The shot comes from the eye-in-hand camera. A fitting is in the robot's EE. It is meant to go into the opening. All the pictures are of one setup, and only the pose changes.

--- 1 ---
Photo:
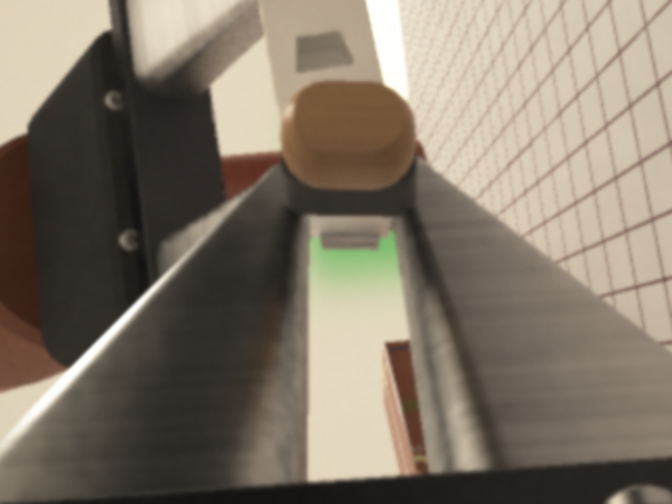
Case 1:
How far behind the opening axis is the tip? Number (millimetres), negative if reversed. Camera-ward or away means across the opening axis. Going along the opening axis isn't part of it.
-31.4

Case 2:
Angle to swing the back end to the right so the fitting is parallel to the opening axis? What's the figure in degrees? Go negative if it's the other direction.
+1

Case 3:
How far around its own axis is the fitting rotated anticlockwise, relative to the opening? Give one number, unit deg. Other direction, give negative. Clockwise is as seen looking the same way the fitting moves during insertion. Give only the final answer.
-12

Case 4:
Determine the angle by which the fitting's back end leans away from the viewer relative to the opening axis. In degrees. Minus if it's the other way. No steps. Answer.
0
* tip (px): [350, 233]
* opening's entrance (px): [321, 50]
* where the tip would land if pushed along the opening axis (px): [350, 233]

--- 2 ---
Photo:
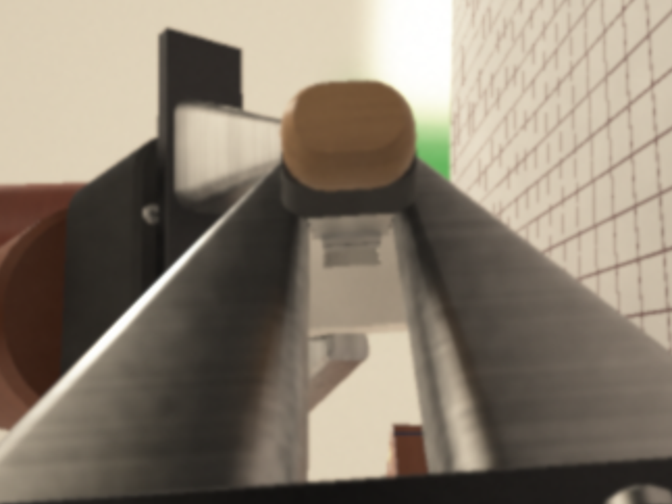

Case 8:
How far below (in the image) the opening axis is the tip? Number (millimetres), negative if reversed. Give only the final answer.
0.0

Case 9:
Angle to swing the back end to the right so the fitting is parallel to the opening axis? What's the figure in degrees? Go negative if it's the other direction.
0

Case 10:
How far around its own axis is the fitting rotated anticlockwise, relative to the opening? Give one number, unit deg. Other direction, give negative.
0

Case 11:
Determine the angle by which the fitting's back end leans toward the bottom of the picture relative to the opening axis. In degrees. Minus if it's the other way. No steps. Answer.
0
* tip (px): [350, 233]
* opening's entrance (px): [350, 246]
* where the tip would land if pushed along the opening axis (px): [350, 246]

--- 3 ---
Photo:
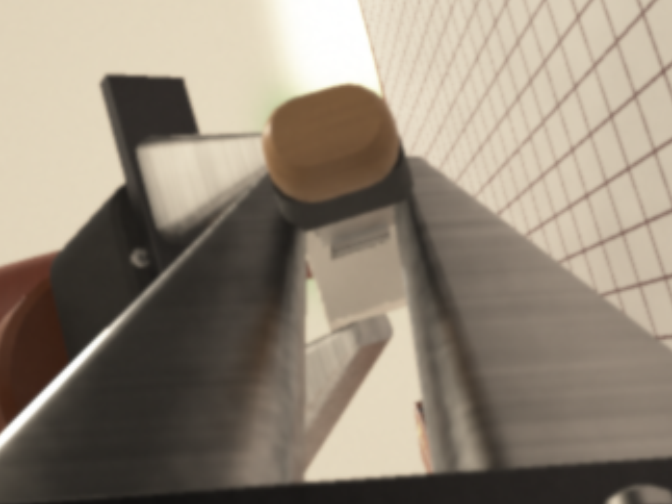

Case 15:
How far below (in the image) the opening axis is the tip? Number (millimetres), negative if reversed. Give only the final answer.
+2.6

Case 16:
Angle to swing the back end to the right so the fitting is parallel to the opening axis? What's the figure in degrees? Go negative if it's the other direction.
+4

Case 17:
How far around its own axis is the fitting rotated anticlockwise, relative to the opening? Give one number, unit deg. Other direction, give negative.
-2

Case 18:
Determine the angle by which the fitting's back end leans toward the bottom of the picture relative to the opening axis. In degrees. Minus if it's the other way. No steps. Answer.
+1
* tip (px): [359, 231]
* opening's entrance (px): [353, 233]
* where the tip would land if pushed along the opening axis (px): [358, 247]
